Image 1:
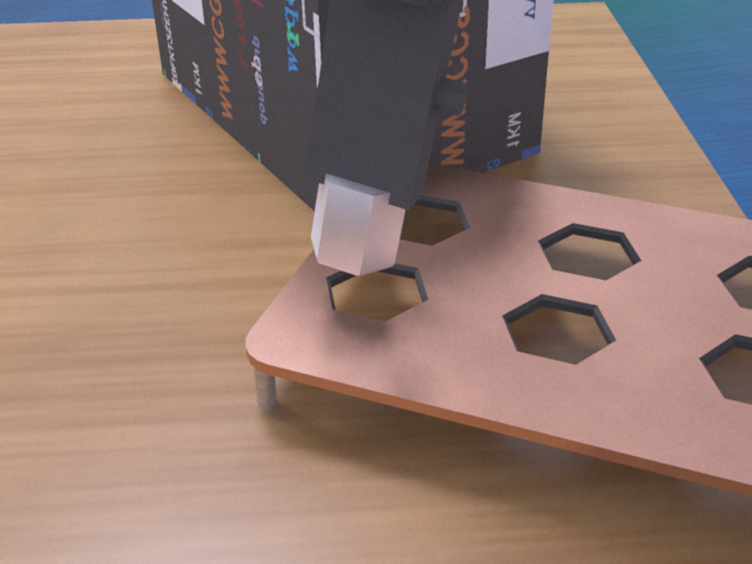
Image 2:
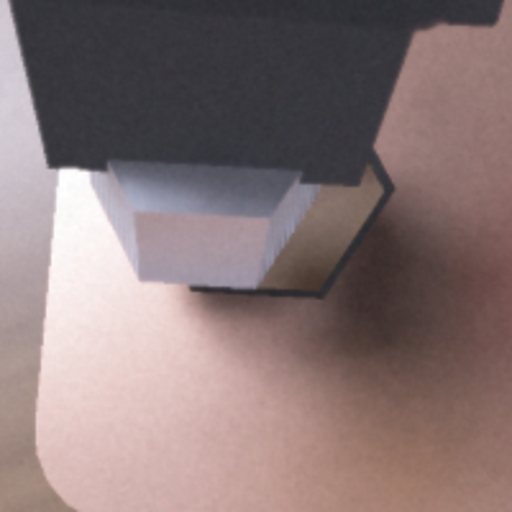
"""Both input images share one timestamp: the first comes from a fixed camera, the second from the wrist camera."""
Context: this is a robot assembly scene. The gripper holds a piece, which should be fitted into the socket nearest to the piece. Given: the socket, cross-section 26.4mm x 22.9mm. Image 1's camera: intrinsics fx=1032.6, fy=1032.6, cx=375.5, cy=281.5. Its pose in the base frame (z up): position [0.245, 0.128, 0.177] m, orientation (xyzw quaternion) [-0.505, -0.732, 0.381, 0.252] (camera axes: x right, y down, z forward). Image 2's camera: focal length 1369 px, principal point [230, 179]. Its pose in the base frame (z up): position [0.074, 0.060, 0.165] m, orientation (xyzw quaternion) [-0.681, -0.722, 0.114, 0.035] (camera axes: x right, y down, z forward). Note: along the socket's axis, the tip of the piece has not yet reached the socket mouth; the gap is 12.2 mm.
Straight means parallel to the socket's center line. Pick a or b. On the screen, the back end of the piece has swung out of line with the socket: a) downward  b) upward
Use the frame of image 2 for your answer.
b
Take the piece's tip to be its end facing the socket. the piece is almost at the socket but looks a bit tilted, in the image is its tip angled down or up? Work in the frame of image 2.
its tip is angled down.
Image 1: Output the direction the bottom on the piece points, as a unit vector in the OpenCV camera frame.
[-0.17, 0.86, 0.49]
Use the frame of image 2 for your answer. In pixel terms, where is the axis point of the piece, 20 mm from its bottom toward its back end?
[207, 115]
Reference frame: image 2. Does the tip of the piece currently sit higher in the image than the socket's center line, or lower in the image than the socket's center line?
Lower
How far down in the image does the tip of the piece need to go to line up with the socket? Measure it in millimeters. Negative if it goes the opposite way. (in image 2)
-4
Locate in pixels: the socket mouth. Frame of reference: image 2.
[264, 182]
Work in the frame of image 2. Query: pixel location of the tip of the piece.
[203, 194]
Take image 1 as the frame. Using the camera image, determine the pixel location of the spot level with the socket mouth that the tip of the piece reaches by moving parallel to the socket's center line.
[352, 293]
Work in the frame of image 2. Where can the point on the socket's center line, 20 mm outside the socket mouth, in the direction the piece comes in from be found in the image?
[247, 138]
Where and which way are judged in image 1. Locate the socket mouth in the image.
[376, 288]
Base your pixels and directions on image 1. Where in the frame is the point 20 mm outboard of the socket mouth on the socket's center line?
[375, 223]
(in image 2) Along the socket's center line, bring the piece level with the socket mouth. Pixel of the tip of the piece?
[216, 217]
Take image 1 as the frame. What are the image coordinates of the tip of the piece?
[351, 254]
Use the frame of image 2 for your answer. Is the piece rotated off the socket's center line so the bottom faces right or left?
Left
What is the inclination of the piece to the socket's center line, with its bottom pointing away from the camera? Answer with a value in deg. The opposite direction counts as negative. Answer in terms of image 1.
-6
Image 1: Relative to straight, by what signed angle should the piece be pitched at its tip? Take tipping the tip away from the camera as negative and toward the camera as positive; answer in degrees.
-6°
